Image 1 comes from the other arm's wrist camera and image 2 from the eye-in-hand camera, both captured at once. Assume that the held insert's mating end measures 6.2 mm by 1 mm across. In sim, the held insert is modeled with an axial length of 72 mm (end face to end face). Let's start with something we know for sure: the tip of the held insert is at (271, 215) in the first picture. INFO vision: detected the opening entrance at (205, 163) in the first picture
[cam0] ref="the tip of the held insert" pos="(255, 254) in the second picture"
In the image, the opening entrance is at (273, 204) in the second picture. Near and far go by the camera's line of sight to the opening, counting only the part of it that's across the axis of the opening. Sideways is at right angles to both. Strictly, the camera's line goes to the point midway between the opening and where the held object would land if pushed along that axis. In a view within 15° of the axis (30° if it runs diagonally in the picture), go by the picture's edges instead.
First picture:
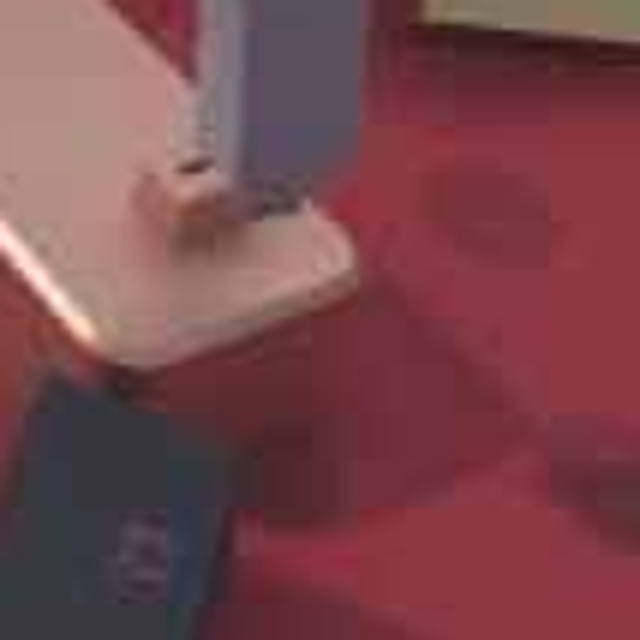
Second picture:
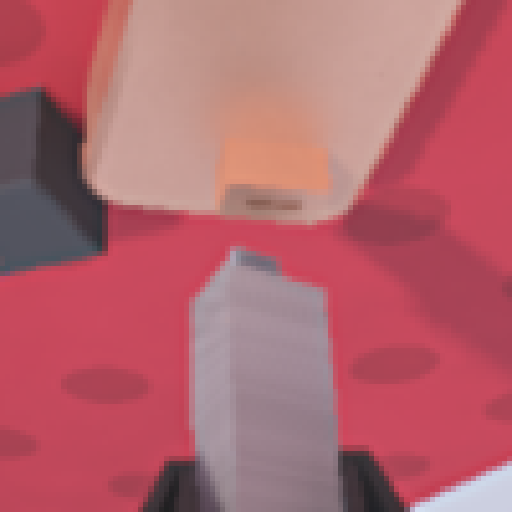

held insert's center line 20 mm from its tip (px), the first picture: (281, 38)
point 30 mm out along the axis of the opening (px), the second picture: (288, 436)
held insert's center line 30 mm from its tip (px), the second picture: (267, 464)
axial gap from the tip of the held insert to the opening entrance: 1 mm
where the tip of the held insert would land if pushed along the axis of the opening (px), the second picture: (254, 245)
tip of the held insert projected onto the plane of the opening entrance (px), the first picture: (269, 225)

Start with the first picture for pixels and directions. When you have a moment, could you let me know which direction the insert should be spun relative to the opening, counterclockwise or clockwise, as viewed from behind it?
Counterclockwise

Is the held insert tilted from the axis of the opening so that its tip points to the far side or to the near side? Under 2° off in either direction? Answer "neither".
near side

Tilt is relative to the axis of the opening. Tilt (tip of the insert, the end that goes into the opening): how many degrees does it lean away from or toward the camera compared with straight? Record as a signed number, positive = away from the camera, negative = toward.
-3°

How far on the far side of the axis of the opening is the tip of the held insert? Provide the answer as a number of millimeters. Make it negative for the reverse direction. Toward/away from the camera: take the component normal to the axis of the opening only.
-6

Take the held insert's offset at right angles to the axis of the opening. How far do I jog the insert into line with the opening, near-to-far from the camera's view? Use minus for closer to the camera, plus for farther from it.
+6 mm

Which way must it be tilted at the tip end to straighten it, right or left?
left

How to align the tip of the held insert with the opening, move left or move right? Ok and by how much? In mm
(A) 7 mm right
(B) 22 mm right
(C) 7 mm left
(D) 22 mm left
C

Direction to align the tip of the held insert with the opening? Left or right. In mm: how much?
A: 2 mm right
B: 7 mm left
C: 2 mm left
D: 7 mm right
B
